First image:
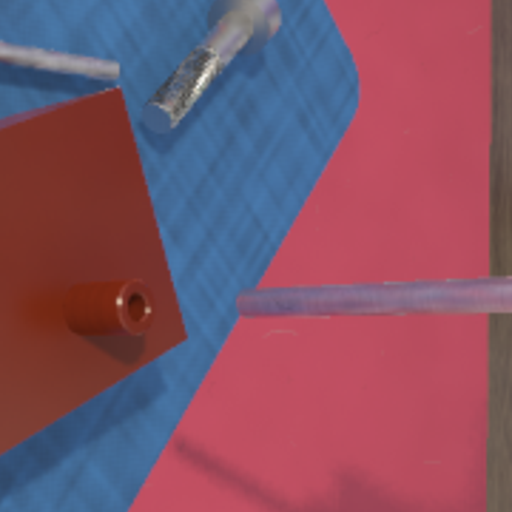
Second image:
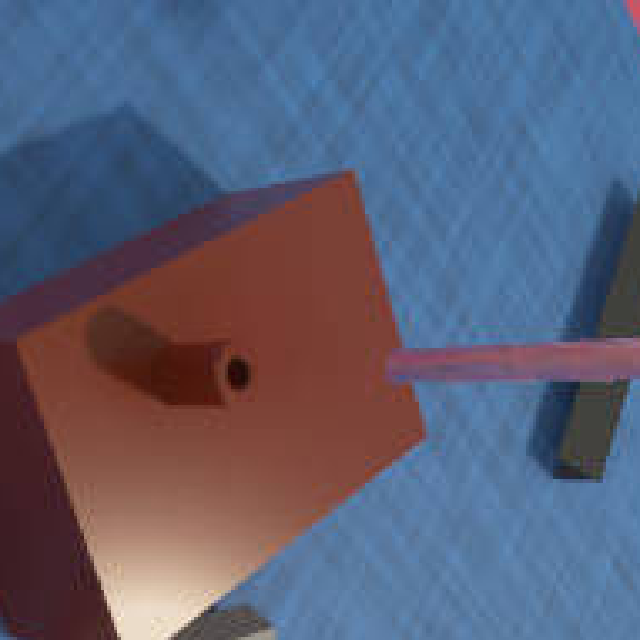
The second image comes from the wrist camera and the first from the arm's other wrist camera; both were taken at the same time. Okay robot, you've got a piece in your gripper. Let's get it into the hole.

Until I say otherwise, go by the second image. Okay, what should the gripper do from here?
Shift the piece 3.0 mm to the near side. Then guide it straight in.
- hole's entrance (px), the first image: (138, 307)
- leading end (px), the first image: (241, 303)
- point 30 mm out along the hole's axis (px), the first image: (307, 301)
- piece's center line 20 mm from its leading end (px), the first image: (376, 299)
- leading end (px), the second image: (391, 367)
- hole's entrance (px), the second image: (239, 373)
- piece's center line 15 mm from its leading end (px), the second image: (507, 363)
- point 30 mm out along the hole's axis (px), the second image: (438, 366)
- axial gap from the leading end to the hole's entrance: 21.6 mm
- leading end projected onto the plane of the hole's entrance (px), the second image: (255, 371)
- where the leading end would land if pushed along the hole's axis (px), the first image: (125, 307)
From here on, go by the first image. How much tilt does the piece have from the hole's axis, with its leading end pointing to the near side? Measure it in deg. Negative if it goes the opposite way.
0
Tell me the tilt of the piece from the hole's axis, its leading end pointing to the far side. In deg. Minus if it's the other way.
0
